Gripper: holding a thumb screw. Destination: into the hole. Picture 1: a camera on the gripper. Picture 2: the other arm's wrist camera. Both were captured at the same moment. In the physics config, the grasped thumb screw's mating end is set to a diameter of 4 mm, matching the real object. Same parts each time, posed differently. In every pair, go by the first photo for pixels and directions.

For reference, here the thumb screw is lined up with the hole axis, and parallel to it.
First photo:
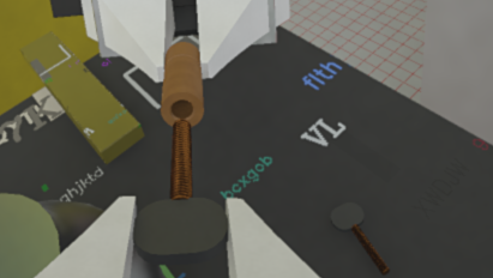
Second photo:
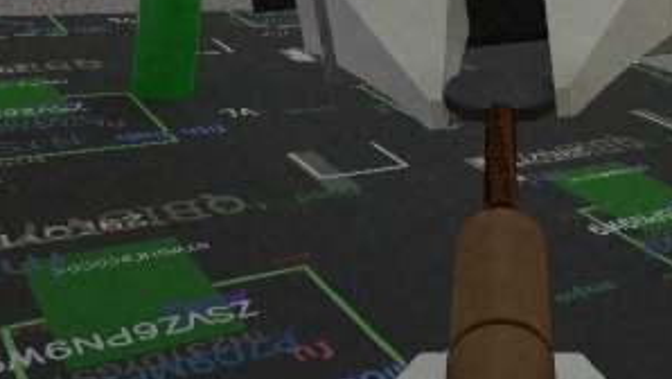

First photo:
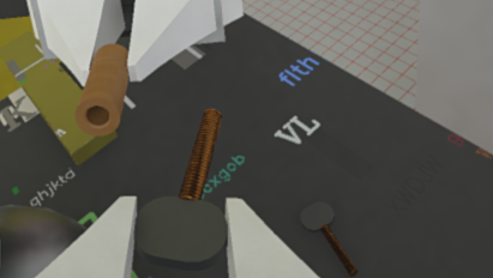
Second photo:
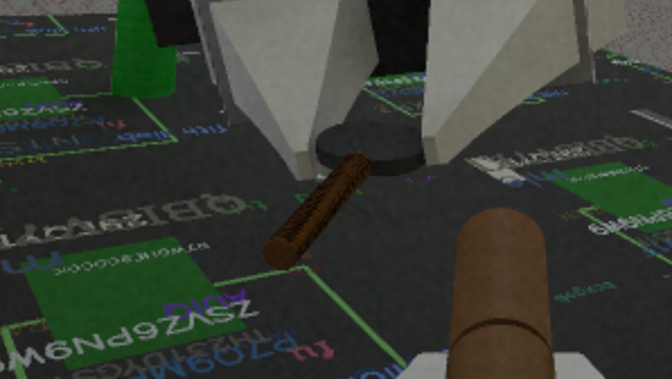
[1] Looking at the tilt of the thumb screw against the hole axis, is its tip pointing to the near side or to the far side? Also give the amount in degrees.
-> near side, 9.5 deg
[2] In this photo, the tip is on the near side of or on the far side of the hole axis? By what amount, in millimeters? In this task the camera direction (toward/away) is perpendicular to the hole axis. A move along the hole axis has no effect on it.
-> near side, 3.5 mm

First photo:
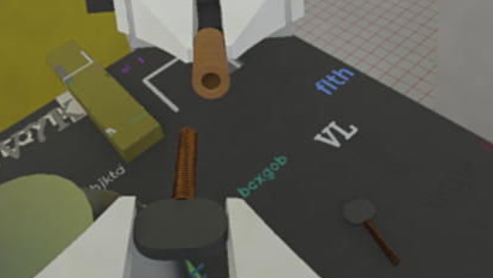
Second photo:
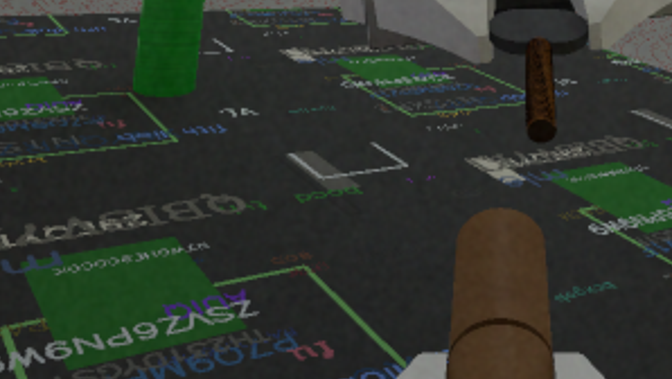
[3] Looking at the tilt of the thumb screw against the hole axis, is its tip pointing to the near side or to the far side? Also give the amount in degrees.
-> far side, 2.8 deg
